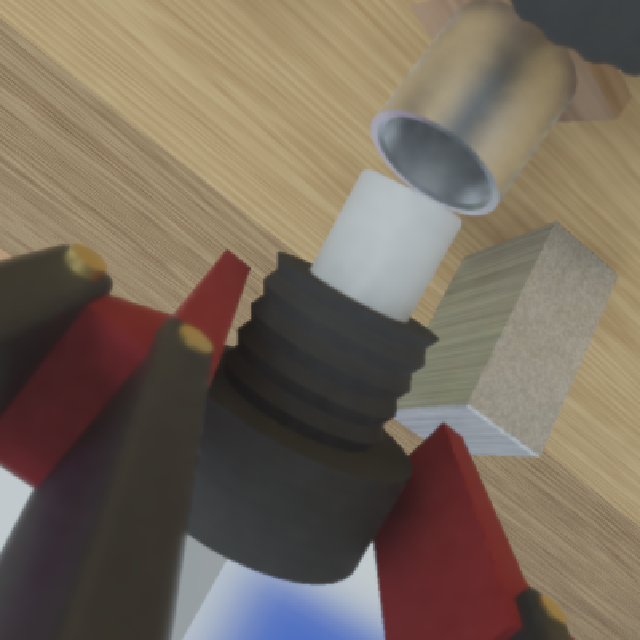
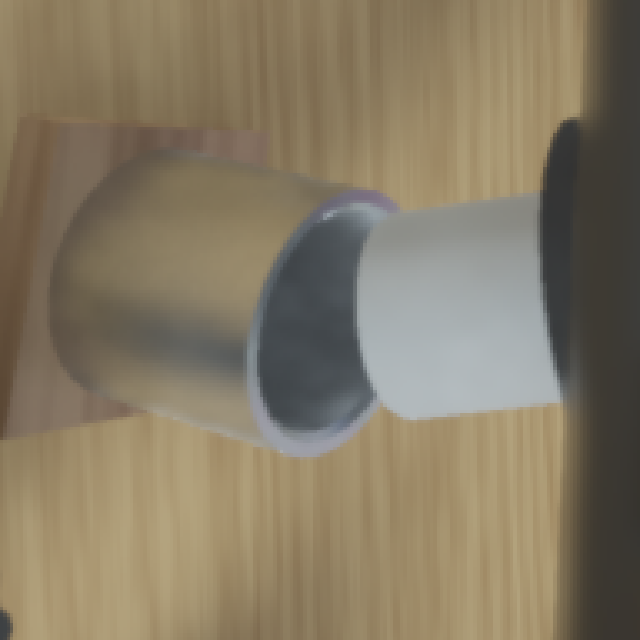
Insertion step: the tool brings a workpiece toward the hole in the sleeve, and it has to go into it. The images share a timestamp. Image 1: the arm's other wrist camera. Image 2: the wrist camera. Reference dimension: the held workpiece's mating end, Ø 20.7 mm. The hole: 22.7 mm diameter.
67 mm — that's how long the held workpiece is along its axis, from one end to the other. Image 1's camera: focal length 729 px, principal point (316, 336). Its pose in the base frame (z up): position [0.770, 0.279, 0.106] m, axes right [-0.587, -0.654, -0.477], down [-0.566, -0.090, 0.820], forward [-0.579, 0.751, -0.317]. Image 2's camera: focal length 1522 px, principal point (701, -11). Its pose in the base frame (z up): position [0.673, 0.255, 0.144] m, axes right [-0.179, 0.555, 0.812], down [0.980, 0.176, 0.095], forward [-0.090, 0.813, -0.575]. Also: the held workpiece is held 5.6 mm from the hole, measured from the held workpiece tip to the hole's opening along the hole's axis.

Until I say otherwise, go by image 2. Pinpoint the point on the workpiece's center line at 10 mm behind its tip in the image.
(491, 303)

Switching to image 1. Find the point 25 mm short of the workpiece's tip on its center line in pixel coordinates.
(348, 313)

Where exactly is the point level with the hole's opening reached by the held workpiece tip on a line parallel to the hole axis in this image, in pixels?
(430, 171)

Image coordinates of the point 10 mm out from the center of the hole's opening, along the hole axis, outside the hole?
(401, 207)

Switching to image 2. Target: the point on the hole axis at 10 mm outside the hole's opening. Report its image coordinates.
(420, 342)

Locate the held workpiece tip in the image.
(398, 315)

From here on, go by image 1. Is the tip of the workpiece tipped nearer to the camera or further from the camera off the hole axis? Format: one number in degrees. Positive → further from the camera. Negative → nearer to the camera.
-20

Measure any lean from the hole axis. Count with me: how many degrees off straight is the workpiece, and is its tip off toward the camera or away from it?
20 degrees, toward the camera.

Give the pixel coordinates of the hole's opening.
(432, 165)

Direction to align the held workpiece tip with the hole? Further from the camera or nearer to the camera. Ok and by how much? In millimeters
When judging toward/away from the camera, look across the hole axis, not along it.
nearer, 2.6 mm

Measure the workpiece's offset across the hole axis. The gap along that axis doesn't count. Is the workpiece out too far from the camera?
Yes

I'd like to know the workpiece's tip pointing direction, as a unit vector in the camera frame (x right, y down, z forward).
[0.47, -0.87, -0.17]

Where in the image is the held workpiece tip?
(413, 194)

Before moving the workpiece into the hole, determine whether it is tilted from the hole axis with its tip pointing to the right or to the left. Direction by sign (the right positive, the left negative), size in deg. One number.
-8

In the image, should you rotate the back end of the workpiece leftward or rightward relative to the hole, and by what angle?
Leftward, 8°

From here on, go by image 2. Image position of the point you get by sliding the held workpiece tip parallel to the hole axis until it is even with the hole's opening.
(354, 304)

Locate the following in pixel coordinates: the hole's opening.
(339, 321)

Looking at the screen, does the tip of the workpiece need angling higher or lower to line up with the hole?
Higher

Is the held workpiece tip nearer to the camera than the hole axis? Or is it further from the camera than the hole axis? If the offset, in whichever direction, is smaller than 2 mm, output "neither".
neither

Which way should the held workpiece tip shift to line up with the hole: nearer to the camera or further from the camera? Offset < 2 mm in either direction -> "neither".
neither
